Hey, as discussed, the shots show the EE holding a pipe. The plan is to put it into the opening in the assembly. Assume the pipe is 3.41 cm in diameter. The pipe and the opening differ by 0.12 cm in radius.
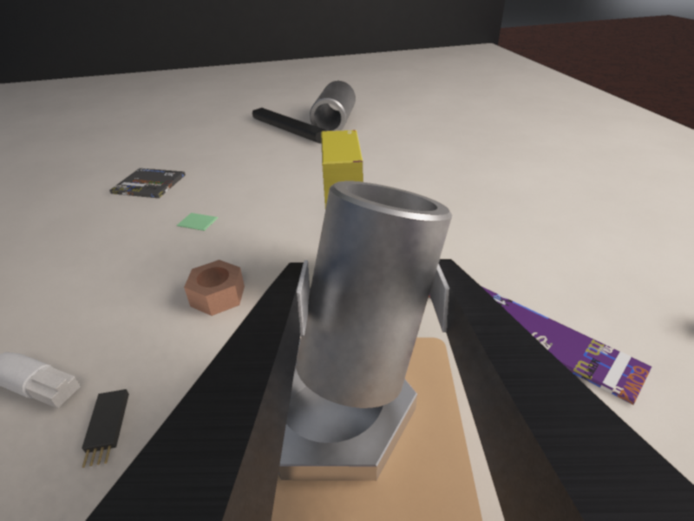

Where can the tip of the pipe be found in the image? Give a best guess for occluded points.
(349, 371)

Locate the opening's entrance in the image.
(331, 393)

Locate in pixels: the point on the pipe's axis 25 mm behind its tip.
(366, 300)

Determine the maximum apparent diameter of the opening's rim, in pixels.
107

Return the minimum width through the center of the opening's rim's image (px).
90

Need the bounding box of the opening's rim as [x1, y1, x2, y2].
[277, 352, 384, 442]

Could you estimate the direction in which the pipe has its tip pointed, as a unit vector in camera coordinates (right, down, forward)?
[-0.20, 0.92, 0.33]

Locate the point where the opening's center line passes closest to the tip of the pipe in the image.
(328, 363)

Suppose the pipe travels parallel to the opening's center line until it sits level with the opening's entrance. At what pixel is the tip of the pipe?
(350, 400)

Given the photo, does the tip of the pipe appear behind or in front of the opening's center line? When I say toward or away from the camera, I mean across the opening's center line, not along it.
in front

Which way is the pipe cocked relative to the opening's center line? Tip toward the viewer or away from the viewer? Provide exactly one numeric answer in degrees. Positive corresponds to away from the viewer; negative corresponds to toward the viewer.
-16

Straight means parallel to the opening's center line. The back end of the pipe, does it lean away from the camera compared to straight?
Yes

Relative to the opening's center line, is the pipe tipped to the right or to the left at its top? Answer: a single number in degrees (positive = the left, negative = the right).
-14

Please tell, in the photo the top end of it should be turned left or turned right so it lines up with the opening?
left
